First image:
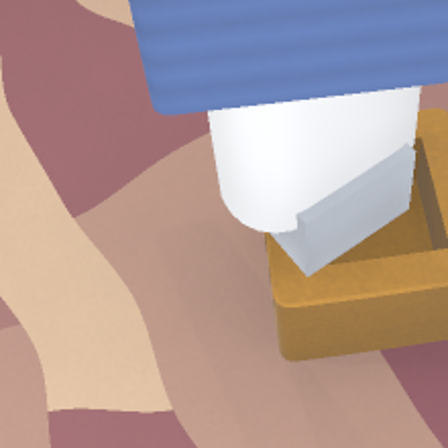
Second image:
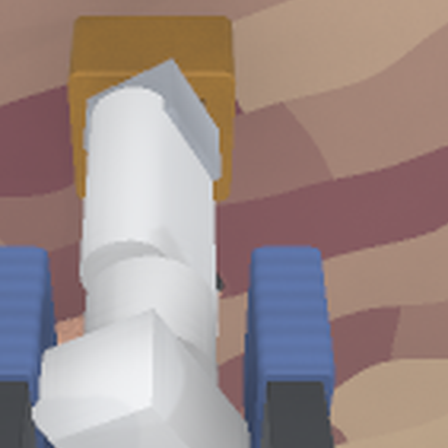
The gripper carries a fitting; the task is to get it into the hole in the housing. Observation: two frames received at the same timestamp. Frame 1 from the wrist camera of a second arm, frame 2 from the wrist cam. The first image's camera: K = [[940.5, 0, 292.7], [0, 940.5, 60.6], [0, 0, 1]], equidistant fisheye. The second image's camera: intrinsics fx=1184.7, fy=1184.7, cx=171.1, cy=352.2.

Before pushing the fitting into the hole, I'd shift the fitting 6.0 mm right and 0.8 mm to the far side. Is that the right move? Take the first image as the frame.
No. Twist the fitting 29.1° clockwise, as seen from its tail end. Then make that move, and guide it straight in.
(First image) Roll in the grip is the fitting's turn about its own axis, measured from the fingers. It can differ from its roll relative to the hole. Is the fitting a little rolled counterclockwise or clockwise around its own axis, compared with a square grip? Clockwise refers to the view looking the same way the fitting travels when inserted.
Counterclockwise
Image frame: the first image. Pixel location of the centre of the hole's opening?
(368, 199)
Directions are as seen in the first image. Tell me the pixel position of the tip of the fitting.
(320, 203)
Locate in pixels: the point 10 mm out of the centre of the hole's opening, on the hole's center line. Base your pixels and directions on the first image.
(371, 152)
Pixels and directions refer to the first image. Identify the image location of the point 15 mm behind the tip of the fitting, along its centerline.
(319, 129)
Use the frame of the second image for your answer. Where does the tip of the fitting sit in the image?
(153, 111)
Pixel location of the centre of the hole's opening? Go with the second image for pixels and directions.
(152, 141)
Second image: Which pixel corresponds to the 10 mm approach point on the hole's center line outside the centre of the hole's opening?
(151, 181)
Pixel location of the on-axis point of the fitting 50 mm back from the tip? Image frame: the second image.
(150, 343)
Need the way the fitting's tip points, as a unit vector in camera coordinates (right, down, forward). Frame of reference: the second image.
[0.00, -0.75, 0.67]
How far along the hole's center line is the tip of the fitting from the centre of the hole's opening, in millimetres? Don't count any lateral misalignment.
0.1 mm
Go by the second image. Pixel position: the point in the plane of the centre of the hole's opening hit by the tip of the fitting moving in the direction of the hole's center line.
(153, 111)
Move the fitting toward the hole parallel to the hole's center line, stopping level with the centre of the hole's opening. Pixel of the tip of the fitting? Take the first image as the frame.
(320, 203)
